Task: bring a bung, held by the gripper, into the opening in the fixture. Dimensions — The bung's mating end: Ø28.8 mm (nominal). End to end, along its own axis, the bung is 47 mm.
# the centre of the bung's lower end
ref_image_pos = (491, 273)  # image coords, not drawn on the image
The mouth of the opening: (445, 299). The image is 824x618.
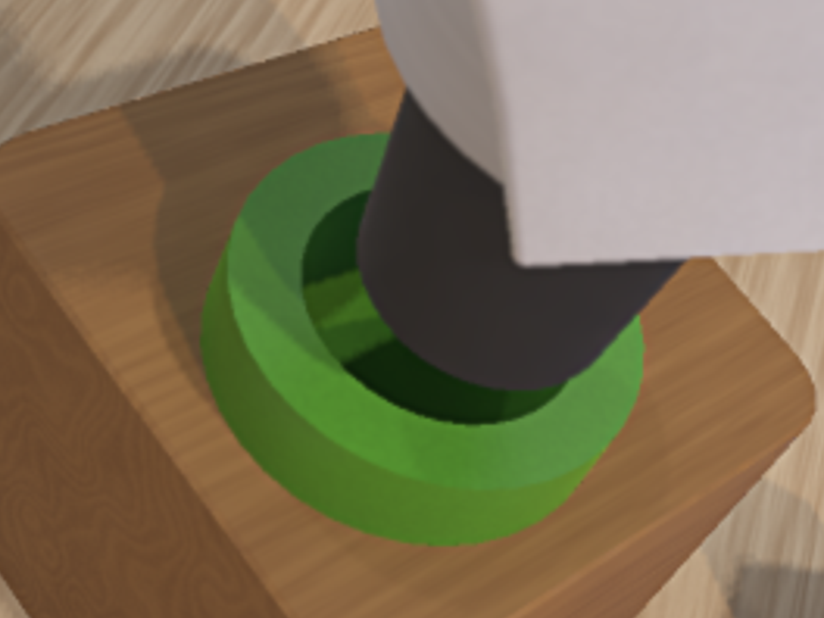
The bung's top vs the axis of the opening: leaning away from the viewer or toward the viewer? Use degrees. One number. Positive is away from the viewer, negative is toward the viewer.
-1
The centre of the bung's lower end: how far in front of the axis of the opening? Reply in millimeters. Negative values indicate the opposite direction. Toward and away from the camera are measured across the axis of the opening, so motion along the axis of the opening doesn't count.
6.0
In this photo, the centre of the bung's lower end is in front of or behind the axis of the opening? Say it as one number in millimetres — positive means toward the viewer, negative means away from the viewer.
6.0
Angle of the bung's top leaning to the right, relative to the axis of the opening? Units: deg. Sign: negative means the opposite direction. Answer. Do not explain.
0
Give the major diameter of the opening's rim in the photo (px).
296 px
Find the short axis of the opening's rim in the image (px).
220 px
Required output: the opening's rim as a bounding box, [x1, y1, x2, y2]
[300, 184, 581, 425]
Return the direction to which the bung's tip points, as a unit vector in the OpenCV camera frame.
[-0.41, 0.59, 0.70]
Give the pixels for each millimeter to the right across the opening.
10.2
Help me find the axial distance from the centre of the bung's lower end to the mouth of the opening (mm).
12.8 mm
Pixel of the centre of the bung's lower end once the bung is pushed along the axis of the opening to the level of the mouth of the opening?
(444, 352)
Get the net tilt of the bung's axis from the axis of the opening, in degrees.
1°
